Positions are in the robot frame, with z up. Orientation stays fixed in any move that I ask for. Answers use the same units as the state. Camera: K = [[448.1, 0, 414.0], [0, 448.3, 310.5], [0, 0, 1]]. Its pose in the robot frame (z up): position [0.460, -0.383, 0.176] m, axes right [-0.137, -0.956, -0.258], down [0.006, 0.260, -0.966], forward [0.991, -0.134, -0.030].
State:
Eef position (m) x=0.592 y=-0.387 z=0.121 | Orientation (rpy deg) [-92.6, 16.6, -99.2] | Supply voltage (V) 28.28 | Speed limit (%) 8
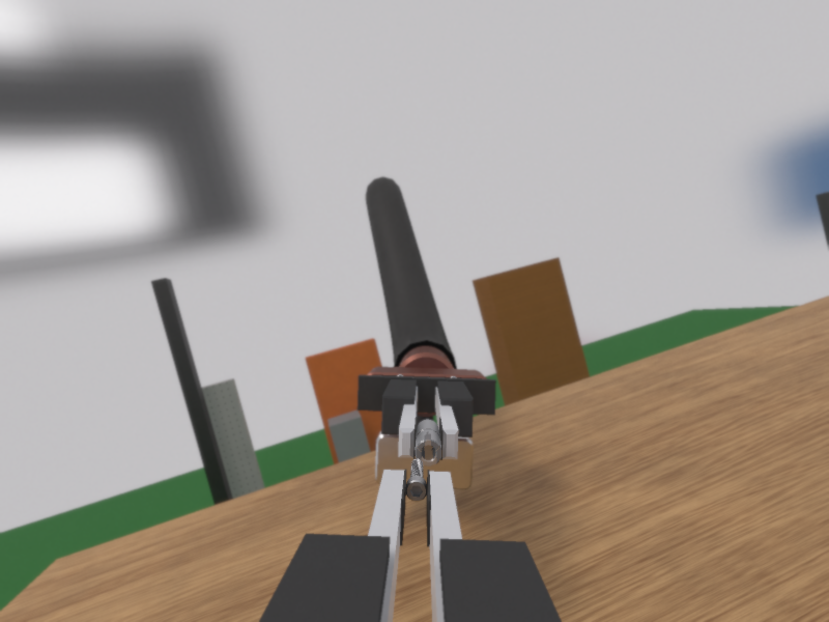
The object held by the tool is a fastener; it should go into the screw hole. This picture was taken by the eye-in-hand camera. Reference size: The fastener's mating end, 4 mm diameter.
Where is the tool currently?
x=0.592 y=-0.387 z=0.121
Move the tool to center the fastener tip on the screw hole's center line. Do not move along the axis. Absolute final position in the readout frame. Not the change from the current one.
x=0.591 y=-0.391 z=0.120
